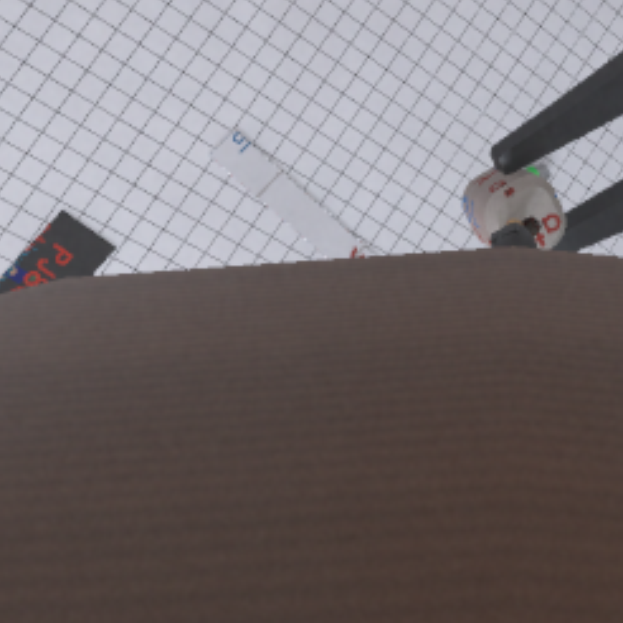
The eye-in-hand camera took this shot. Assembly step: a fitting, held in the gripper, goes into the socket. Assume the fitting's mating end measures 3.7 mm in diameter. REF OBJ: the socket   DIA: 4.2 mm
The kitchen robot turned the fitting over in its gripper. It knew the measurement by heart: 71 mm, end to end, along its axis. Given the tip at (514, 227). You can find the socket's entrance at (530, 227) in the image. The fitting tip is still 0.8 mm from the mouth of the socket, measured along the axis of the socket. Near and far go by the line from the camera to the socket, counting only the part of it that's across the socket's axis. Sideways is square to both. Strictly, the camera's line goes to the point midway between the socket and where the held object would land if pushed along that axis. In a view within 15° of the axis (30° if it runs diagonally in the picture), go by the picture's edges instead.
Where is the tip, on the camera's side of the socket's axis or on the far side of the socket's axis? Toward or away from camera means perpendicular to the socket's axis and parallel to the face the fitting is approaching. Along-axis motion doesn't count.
camera's side

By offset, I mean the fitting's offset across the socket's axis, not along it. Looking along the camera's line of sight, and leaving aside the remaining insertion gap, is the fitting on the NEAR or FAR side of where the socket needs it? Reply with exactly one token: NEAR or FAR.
NEAR

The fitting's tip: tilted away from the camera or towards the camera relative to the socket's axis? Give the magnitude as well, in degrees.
away, 18.3 degrees

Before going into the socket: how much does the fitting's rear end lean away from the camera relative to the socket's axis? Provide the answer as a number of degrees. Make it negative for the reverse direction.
-18.3

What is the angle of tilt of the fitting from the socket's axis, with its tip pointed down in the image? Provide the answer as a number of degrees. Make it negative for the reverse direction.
-11.9

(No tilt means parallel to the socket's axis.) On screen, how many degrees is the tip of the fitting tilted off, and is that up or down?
11.9°, up

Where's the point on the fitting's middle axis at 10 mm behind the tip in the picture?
(514, 241)

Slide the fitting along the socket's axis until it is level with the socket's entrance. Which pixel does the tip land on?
(512, 226)
